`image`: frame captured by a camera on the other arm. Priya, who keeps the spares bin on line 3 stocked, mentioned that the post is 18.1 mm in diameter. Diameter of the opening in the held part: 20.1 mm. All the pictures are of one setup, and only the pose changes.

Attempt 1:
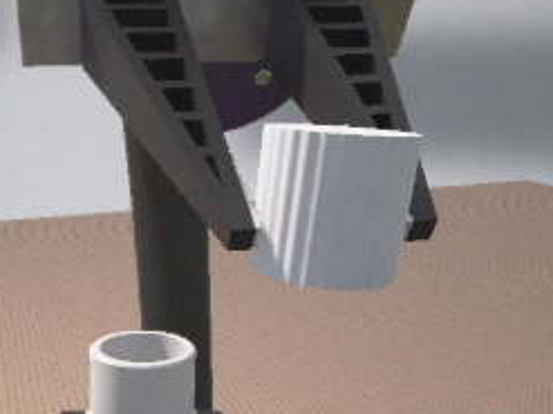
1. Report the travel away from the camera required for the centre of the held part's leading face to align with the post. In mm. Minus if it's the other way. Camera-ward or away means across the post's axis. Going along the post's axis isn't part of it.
-16.6
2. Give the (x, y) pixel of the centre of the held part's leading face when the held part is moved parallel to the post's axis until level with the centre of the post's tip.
(314, 326)

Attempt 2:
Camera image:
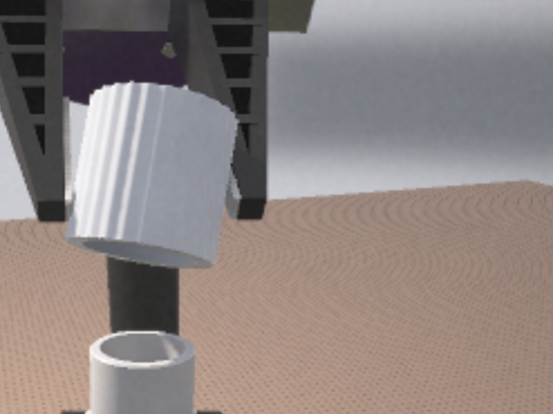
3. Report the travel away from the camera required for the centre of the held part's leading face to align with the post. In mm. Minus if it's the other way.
-5.2
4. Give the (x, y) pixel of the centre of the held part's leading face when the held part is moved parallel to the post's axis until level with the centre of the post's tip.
(139, 336)

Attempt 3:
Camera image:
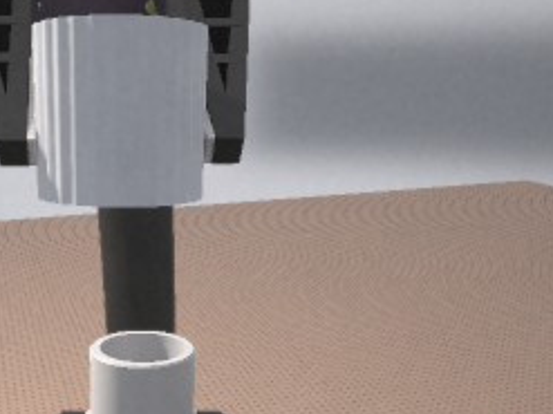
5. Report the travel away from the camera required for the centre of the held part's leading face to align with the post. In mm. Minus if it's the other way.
0.7
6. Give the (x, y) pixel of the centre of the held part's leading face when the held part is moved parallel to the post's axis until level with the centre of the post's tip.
(120, 348)

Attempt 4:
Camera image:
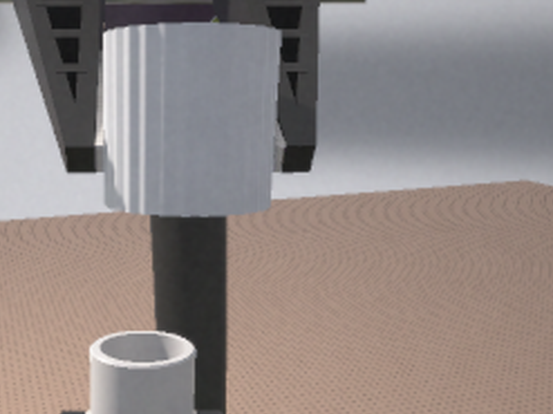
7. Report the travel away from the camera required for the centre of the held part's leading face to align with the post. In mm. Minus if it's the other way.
1.5
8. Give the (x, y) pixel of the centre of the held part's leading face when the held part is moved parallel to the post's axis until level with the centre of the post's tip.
(182, 350)

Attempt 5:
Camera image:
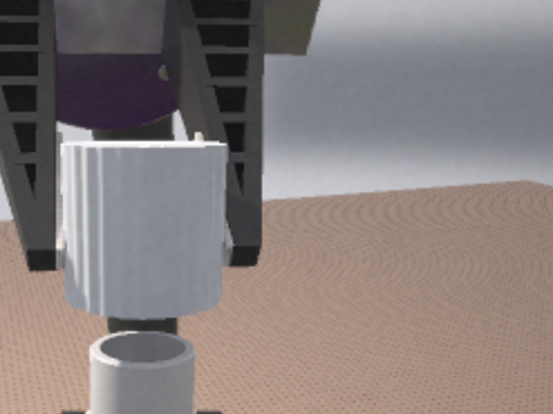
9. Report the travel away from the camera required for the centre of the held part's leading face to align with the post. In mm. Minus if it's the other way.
0.0
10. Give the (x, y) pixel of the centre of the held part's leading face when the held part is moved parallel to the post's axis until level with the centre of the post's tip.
(142, 346)
